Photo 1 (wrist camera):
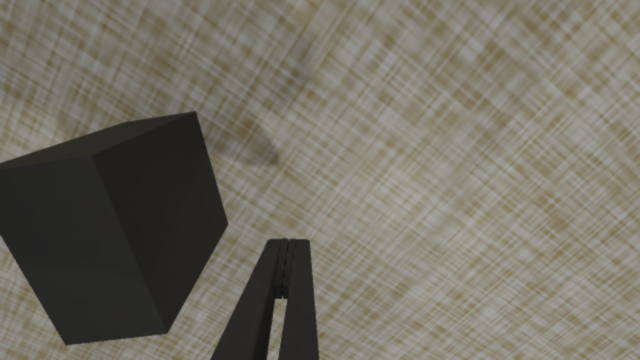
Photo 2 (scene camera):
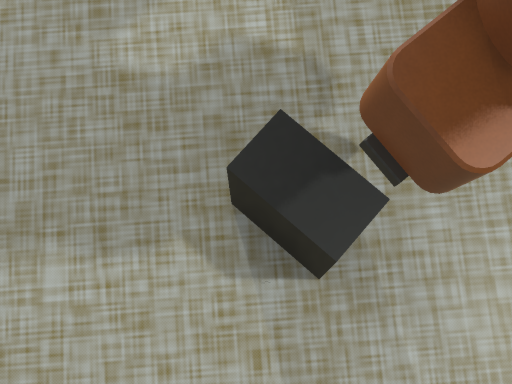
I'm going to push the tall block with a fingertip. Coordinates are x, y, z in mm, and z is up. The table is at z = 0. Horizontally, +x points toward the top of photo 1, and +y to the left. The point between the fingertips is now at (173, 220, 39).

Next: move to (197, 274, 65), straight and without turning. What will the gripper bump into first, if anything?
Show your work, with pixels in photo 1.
Path of the gripper's tip: (289, 244) to (36, 214)
Height above the table: 39 mm to 65 mm
After 34 mm, a finger hits the tall block at (138, 267).
Answer: The tall block

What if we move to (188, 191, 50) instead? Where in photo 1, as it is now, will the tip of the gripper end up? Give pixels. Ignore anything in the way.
(384, 219)

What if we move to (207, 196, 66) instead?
(380, 176)

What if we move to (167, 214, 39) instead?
(307, 259)
